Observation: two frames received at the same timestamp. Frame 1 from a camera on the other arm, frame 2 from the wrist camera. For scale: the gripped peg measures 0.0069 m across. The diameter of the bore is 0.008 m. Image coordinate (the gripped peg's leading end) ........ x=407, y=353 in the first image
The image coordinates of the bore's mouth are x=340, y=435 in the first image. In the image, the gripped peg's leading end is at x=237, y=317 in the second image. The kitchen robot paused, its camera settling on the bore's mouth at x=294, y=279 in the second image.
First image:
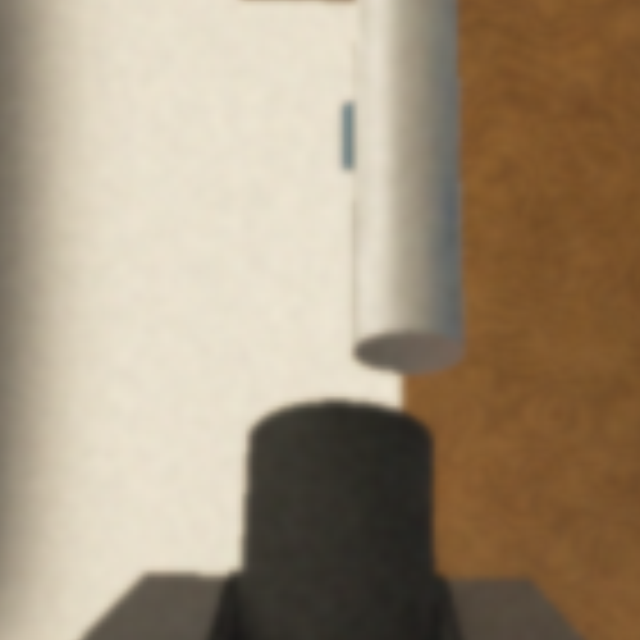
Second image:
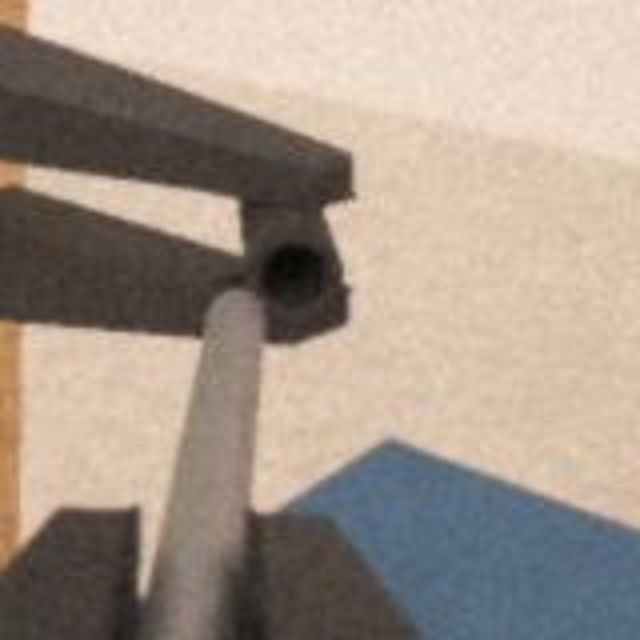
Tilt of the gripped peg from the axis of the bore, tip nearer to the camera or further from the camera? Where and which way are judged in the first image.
Further
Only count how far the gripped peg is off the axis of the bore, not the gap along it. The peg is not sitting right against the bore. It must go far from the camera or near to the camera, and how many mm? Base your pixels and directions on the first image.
Far from the camera, by 7 mm.
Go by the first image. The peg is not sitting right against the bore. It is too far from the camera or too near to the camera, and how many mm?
Too near to the camera, by 7 mm.
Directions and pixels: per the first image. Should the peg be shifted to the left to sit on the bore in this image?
Yes
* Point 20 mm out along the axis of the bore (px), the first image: x=345, y=176
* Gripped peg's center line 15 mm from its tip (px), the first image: x=406, y=142
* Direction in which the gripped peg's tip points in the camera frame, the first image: [-0.01, 0.90, -0.43]
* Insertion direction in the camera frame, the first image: [-0.01, 0.87, -0.49]
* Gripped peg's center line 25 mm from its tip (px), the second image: x=225, y=396
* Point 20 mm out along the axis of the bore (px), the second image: x=307, y=334
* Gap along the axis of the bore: 3 mm
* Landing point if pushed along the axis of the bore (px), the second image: x=236, y=311
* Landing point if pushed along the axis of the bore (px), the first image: x=407, y=390
